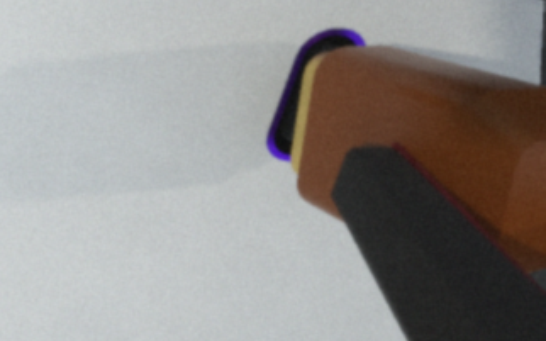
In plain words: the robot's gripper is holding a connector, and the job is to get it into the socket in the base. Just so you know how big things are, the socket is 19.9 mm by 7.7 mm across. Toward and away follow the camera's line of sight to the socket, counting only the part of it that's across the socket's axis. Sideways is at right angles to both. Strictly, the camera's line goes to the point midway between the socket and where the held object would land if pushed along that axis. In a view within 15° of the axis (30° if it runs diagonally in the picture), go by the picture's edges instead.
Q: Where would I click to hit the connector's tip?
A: [320, 115]
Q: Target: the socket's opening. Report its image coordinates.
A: [314, 97]
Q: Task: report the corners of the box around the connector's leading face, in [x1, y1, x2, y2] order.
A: [289, 50, 351, 177]
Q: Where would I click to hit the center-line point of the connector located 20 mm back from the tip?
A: [417, 154]
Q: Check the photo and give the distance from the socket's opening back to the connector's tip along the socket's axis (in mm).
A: 4
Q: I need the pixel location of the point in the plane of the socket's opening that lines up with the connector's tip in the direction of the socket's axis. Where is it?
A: [309, 105]
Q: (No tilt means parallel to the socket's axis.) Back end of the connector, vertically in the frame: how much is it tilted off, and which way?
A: 12°, up
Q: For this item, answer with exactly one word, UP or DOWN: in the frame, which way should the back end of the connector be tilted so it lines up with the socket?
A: DOWN
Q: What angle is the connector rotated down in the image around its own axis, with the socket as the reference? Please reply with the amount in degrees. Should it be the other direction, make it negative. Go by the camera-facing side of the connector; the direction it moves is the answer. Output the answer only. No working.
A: 5
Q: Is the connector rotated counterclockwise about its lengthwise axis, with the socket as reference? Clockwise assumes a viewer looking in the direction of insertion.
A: yes
